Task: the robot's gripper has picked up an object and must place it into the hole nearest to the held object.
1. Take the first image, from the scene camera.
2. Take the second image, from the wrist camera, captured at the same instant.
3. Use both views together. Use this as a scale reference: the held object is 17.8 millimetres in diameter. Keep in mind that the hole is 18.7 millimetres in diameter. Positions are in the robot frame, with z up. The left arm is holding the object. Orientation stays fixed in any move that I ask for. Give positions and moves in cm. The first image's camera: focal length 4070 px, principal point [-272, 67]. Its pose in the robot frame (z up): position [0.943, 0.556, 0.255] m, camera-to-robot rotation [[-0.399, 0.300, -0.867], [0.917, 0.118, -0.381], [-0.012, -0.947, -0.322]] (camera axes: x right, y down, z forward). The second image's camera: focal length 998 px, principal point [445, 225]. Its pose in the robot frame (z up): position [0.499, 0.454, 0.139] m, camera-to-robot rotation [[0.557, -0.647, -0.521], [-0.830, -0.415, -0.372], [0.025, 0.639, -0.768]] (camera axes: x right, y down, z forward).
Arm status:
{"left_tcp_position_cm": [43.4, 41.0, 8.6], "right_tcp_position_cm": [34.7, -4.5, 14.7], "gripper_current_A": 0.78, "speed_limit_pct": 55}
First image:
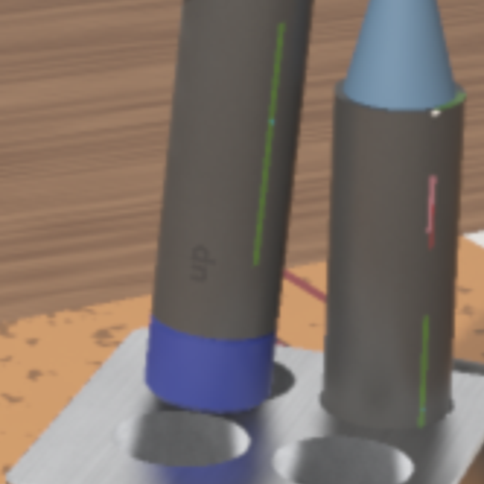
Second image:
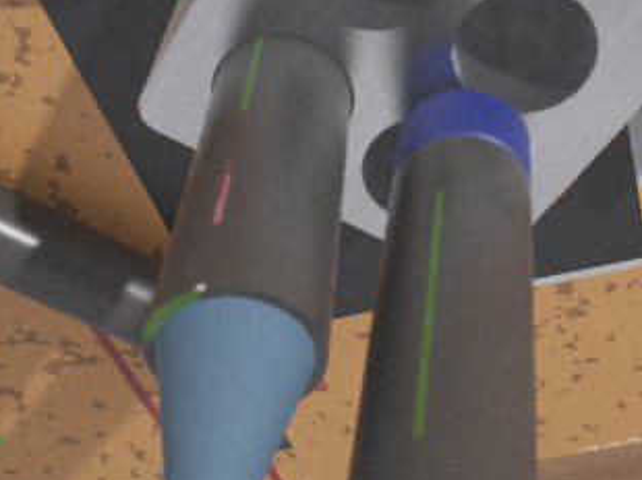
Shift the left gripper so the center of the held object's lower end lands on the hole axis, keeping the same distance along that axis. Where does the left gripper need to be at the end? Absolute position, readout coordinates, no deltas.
[42.7, 41.1, 8.6]
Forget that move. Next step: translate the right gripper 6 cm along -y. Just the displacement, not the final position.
[0.0, -6.0, 0.0]
